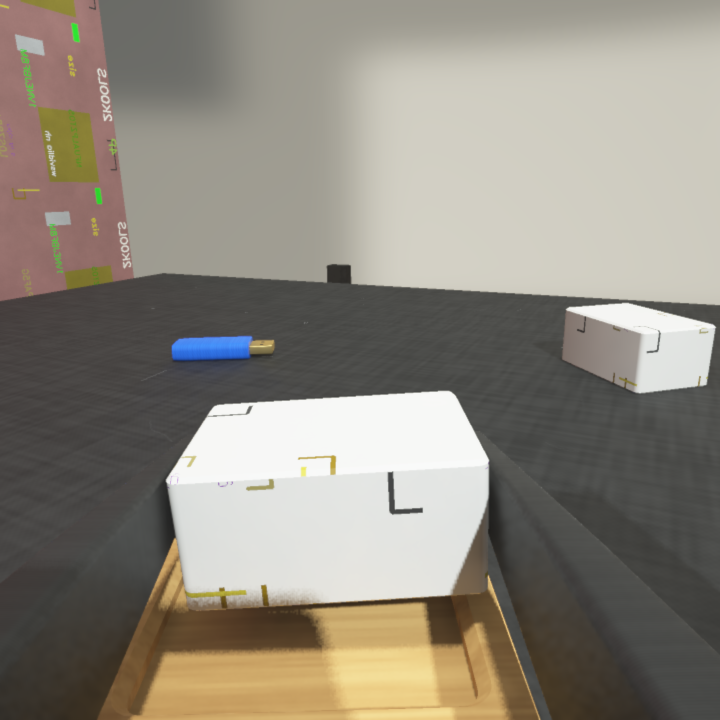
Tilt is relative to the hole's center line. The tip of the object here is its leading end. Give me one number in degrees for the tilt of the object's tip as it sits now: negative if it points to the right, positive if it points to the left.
-2°
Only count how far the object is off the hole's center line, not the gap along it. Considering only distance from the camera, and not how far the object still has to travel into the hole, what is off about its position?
It is too far from the camera
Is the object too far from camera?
Yes
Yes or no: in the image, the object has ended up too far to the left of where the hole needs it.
No
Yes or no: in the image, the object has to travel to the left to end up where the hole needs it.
Yes
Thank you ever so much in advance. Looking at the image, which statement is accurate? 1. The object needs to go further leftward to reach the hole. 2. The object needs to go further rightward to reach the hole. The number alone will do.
1
